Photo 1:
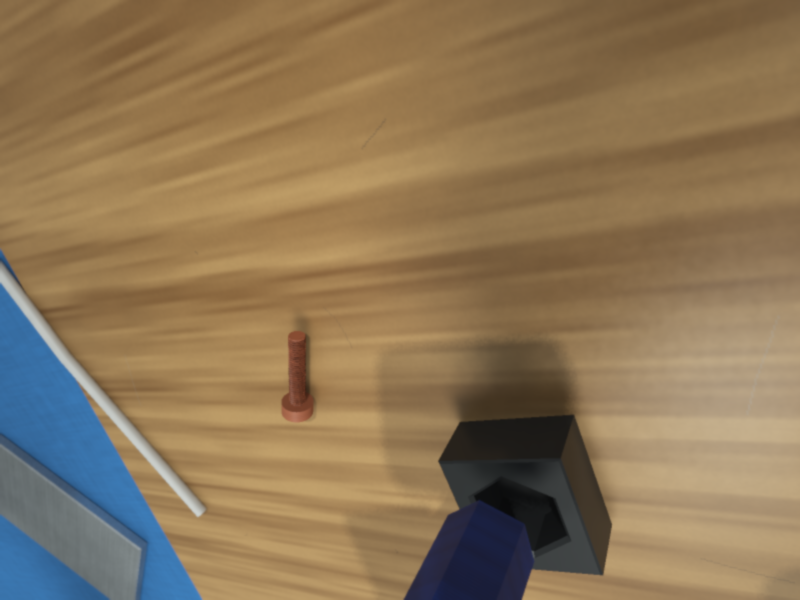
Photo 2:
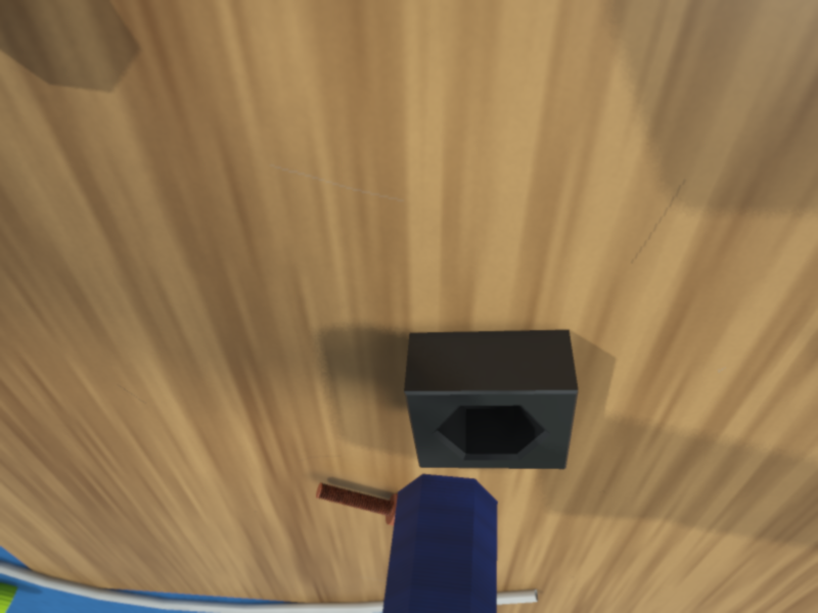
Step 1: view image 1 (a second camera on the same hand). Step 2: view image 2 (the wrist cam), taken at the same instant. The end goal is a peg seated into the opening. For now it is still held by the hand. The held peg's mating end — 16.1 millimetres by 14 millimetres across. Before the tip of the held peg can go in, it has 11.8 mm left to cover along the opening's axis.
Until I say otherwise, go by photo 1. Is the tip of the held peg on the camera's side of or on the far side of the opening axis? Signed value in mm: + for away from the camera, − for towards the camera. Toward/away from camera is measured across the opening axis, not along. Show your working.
Photo 1: tip at (490, 537), opening at (518, 518)
Photo 2: tip at (447, 496), opening at (490, 434)
Let g be the gap along the axis, d the offset away from photo 1's camera, and s the offset to the right in photo 1
s ≈ -3.4 mm
In photo 1 it looks 4.8 mm out along the axis: 0.76 g + 0.65 d + 0.01 s = 4.8
In photo 2 it looks -7.2 mm across the axis (right is positive): 0.84 d + 0.54 s = -7.2
Solving: g = 11.8 mm, d = -6.4 mm
=> -6.4

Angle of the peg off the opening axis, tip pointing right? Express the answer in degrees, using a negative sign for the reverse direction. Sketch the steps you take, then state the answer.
Tip at (490, 537)
10 mm back along its center line: (470, 584)
If it were straight, that would be at (471, 586)
The difference has a component of 1.5 px left
At about 6.62 px/mm, that's 1.5 / 6.62 = 0.2 mm
Its rear end leans asin(0.2 / 10) = 1° that way, so its tip points right
=> 1

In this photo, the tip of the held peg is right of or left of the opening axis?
left

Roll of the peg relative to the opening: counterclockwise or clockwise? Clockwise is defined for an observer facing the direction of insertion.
clockwise
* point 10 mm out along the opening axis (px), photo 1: (503, 560)
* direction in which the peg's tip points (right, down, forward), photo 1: [0.44, -0.41, 0.80]
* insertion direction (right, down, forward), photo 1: [0.42, -0.45, 0.79]
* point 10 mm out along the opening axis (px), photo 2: (492, 488)
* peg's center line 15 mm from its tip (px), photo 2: (440, 594)
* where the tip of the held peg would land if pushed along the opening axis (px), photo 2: (449, 432)
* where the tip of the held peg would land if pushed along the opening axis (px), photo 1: (508, 489)
